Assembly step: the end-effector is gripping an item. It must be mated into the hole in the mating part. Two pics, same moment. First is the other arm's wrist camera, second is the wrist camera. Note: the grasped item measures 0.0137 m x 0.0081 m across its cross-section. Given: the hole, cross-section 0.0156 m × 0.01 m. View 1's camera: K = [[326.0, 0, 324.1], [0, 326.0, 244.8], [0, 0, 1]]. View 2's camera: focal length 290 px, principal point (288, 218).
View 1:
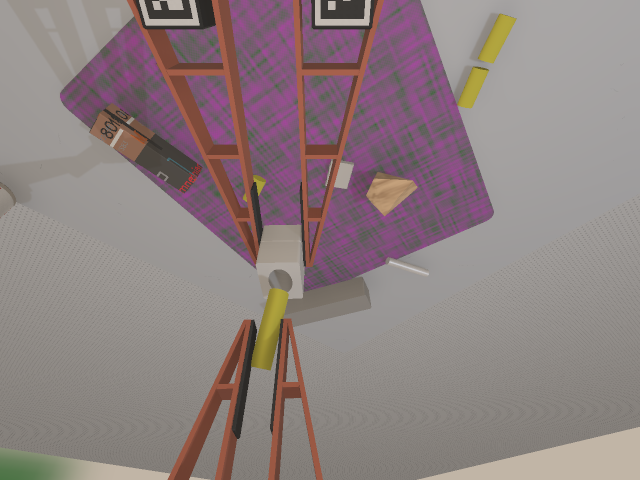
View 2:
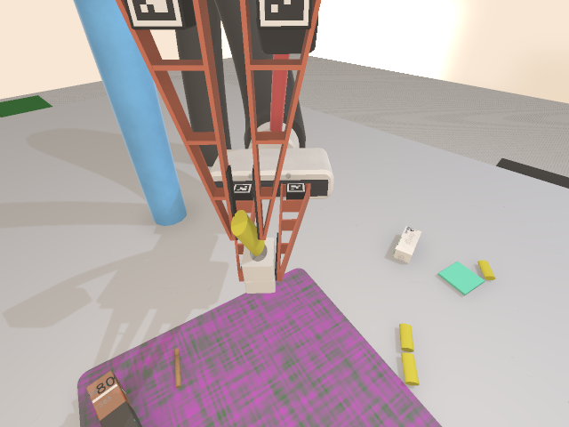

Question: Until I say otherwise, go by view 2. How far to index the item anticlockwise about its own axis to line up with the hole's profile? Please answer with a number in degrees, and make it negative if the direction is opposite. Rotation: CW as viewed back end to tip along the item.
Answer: 9
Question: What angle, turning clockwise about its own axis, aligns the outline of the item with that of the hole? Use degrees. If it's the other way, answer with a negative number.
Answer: -9
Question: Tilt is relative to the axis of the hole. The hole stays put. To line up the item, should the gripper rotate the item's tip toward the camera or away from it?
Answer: Rotate the tip 23° toward the camera.
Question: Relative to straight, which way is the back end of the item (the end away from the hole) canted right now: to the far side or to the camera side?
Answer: Camera side
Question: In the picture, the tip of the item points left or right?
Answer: right
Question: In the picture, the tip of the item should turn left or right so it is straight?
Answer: left
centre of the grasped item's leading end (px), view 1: (279, 292)
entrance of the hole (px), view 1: (280, 281)
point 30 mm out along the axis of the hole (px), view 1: (272, 346)
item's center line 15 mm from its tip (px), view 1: (270, 329)
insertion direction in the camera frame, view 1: [0.00, -0.68, 0.73]
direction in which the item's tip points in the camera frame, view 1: [0.19, -0.91, 0.38]
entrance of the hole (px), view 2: (258, 251)
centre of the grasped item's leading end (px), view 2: (257, 244)
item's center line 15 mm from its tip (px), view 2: (249, 234)
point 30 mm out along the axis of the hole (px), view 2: (253, 210)
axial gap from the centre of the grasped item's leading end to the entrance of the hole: 6 mm
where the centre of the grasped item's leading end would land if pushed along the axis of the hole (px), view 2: (258, 251)
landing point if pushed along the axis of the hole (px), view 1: (280, 282)
